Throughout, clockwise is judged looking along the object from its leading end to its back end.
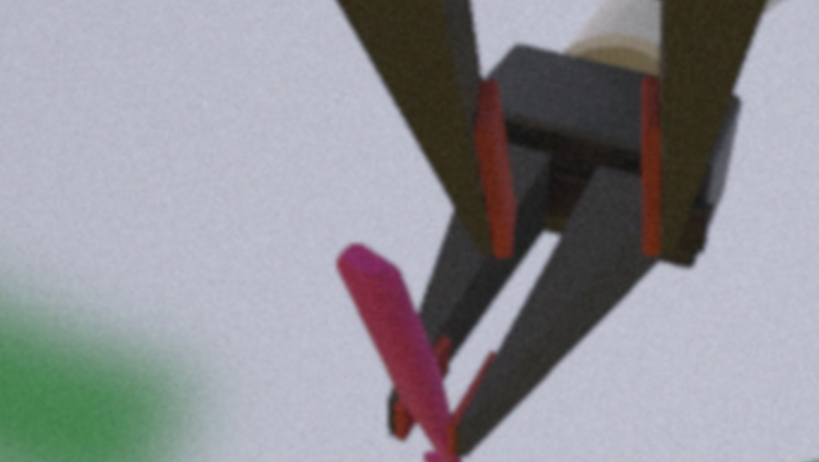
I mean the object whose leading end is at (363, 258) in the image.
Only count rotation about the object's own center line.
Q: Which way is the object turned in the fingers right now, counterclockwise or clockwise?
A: Clockwise
